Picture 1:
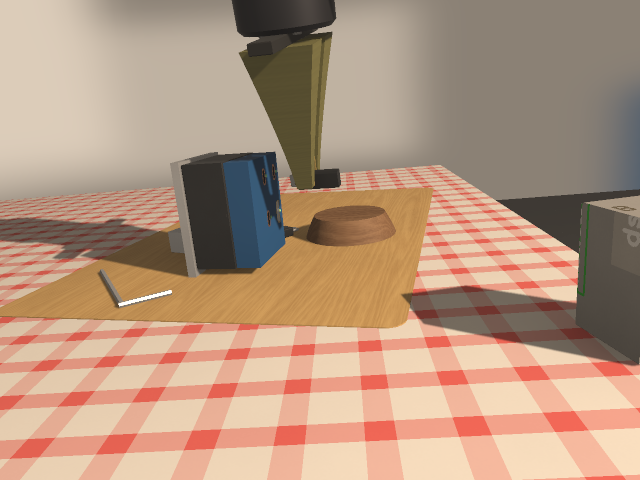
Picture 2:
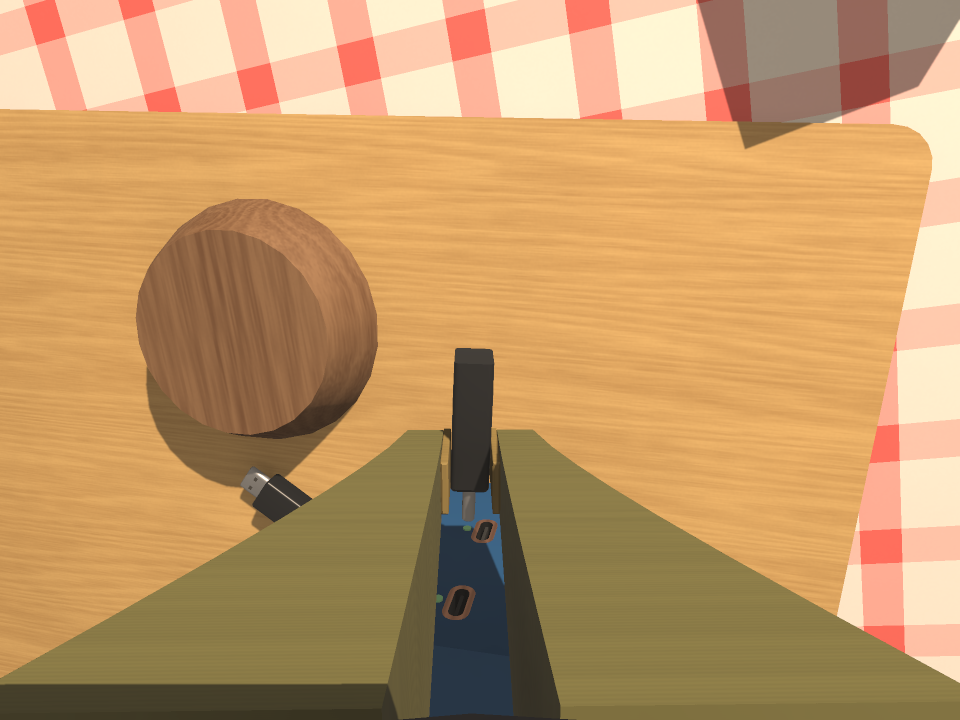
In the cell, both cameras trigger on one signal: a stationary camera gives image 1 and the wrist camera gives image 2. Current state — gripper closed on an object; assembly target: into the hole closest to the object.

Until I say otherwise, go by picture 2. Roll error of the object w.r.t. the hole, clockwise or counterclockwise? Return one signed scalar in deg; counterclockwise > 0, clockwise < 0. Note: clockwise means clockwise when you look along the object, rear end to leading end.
+11.8

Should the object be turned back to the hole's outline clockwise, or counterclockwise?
clockwise

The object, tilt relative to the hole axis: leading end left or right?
Left

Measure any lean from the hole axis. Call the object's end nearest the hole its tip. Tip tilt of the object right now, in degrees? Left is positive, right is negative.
+1.5°

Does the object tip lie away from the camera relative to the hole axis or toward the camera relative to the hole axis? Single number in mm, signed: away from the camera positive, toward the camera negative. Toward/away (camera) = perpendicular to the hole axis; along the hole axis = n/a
+3

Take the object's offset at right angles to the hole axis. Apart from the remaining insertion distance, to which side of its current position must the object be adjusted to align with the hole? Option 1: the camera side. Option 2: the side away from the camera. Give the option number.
1
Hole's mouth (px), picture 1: [263, 176]
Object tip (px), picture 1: [290, 180]
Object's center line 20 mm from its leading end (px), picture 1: [320, 179]
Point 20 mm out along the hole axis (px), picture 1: [292, 175]
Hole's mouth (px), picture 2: [459, 602]
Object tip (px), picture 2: [468, 511]
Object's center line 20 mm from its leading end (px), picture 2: [471, 418]
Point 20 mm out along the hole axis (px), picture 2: [459, 512]
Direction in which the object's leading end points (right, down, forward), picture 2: [-0.04, 0.96, 0.28]
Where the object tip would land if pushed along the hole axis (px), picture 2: [467, 592]
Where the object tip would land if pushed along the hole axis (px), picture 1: [264, 182]
